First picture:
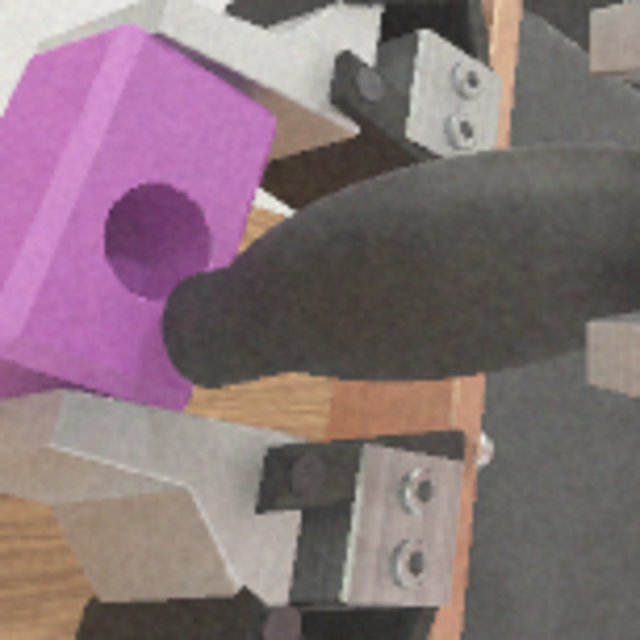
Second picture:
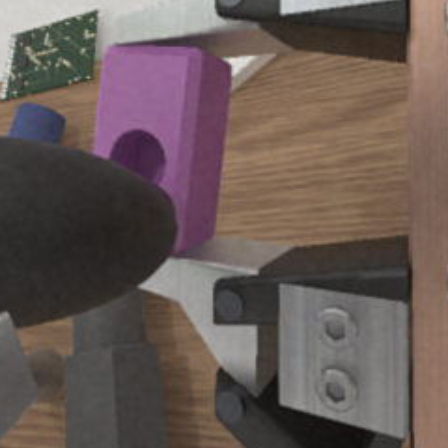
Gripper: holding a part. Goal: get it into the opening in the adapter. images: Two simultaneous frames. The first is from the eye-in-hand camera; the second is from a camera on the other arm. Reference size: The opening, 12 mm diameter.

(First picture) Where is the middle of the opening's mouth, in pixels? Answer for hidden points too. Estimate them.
(161, 241)
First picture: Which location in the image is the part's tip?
(204, 331)
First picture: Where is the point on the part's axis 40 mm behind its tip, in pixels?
(572, 246)
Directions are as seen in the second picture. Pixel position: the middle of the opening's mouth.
(136, 163)
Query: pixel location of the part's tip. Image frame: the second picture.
(143, 217)
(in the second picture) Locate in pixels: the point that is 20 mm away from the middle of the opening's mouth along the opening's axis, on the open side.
(58, 167)
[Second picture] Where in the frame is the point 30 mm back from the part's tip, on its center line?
(35, 224)
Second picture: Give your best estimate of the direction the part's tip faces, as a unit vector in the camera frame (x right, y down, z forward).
[0.30, 0.15, 0.94]
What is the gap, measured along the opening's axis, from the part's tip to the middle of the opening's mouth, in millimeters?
4 mm
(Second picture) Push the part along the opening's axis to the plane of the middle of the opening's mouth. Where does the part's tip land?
(155, 214)
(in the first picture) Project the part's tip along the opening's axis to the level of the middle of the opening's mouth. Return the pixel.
(177, 336)
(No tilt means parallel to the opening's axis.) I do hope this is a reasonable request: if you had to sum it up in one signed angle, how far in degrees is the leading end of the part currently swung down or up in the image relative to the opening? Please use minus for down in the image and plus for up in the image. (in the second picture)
-5.0°
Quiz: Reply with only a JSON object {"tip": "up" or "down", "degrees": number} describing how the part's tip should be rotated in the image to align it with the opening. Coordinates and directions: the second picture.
{"tip": "up", "degrees": 5.0}
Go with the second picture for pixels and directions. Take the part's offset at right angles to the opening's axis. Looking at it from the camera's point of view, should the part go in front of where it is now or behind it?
behind
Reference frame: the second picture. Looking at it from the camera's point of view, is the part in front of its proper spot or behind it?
front
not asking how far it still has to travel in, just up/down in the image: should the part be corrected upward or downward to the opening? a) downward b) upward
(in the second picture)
b
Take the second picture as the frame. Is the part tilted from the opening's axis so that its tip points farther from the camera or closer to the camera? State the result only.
Farther
